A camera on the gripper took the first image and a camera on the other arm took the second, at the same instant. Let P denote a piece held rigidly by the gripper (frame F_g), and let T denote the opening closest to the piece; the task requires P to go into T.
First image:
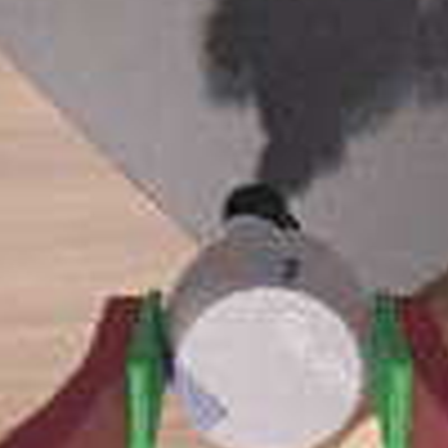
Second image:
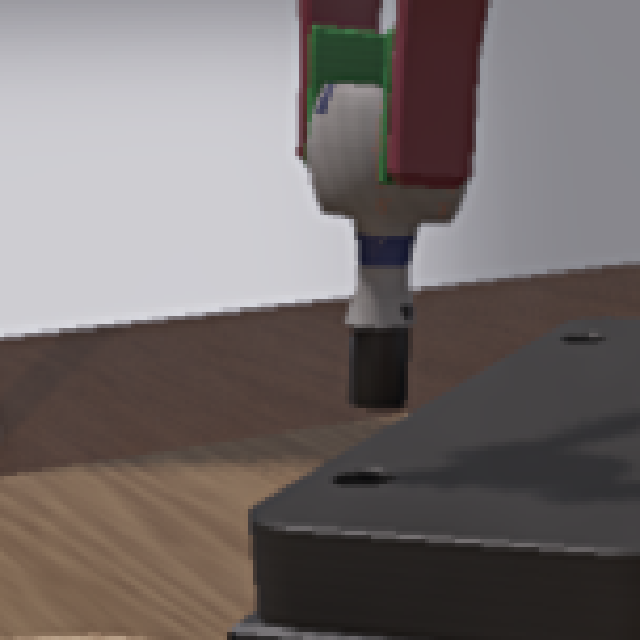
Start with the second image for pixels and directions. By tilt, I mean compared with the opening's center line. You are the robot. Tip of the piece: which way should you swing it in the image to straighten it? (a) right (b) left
a
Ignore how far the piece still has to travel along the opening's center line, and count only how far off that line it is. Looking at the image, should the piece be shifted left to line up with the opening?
Yes
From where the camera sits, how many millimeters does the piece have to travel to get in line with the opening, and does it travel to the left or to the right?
2.7 mm, to the left
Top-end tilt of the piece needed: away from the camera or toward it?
The top end needs tilting 3.4° toward the camera.
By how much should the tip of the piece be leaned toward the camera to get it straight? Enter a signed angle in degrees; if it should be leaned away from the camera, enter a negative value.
-3.4°
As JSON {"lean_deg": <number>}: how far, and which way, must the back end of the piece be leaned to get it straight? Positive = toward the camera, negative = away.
{"lean_deg": 3.4}
